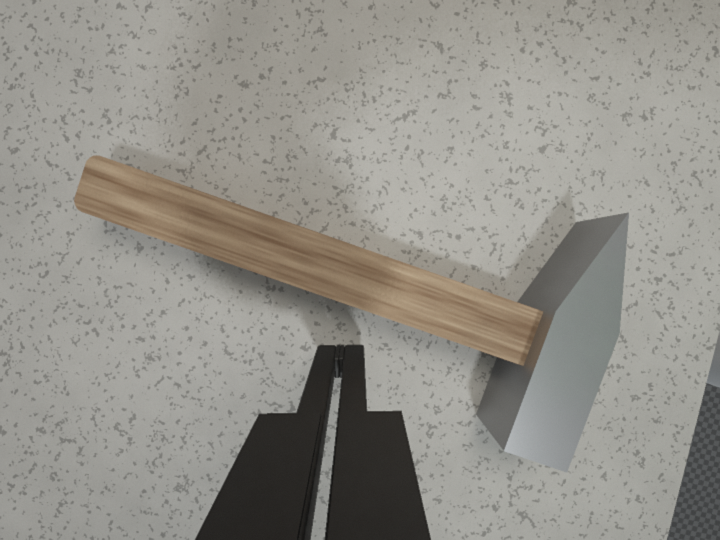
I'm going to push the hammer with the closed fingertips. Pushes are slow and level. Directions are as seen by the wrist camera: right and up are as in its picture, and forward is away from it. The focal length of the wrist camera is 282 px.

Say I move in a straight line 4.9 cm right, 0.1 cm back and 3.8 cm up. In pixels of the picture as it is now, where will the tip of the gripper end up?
(437, 279)

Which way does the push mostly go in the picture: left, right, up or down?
right

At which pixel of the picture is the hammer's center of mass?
(523, 342)

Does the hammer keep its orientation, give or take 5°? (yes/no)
no

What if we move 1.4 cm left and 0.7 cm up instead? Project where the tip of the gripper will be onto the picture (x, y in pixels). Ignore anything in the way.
(313, 339)
